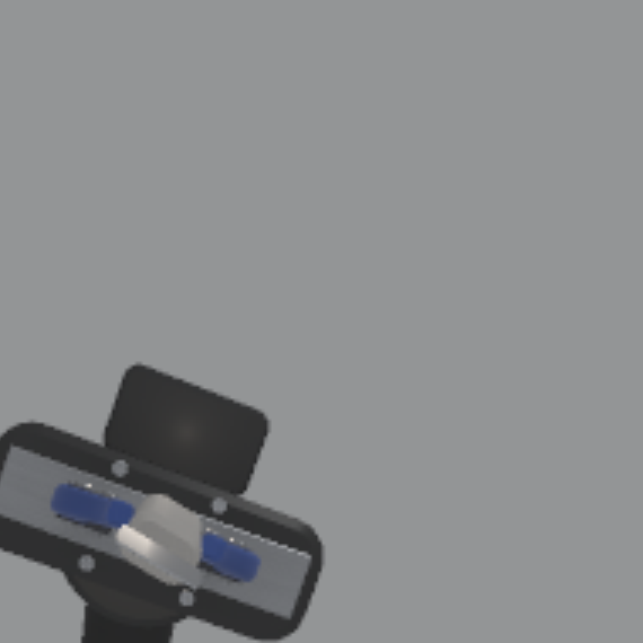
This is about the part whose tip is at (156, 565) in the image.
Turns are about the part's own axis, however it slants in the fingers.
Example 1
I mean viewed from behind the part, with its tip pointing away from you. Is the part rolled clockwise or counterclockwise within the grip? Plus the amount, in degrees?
counterclockwise, 11°
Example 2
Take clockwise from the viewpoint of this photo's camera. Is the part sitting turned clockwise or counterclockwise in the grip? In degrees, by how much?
clockwise, 11°
